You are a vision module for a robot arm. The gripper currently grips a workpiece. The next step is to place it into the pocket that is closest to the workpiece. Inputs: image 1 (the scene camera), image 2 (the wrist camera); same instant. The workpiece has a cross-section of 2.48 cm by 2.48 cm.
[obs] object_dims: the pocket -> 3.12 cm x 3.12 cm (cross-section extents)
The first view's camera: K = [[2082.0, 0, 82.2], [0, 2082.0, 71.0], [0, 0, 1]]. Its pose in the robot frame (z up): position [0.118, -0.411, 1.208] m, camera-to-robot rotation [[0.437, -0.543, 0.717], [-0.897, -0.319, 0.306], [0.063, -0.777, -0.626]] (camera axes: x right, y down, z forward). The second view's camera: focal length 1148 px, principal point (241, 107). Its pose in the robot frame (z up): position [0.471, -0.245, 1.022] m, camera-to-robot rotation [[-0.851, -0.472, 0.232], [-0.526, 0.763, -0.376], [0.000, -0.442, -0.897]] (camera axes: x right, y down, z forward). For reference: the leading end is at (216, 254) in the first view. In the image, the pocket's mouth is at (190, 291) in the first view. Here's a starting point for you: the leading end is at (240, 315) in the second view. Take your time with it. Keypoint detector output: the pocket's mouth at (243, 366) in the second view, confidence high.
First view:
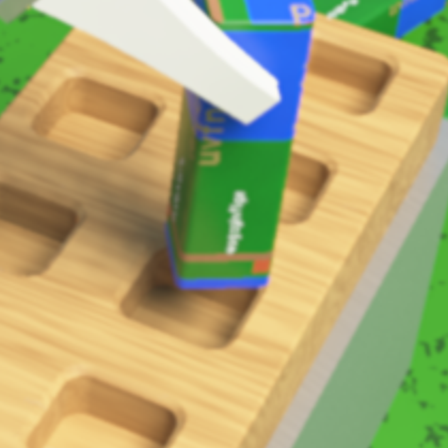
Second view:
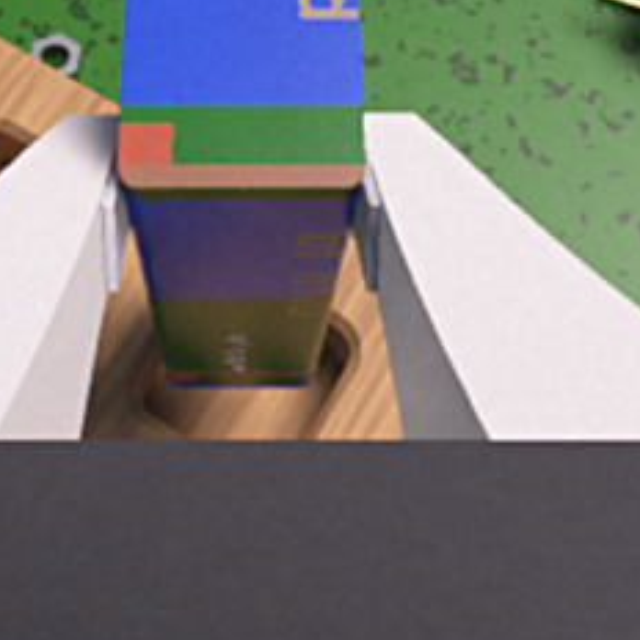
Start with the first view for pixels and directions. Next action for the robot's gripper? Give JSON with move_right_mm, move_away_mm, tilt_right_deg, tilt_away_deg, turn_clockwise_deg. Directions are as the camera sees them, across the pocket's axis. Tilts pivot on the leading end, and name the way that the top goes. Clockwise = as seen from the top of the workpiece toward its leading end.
{"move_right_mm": -5.4, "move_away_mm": -2.0, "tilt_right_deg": 0, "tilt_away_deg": 0, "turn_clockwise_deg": 32}

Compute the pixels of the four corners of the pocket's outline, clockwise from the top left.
(161, 236), (266, 276), (221, 350), (112, 307)

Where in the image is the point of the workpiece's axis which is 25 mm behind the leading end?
(227, 183)

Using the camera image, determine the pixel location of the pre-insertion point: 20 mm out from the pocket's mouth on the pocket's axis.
(198, 237)

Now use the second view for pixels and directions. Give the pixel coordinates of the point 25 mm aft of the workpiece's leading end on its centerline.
(240, 269)

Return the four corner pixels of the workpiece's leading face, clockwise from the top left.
(169, 246), (310, 247), (314, 388), (165, 388)

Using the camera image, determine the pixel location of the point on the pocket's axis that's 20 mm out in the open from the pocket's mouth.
(243, 337)

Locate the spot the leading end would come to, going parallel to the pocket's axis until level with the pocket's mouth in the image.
(240, 335)

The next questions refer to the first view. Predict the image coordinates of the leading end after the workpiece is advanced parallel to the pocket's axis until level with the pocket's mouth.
(211, 289)

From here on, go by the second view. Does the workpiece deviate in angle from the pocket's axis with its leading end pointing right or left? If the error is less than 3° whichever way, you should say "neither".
neither
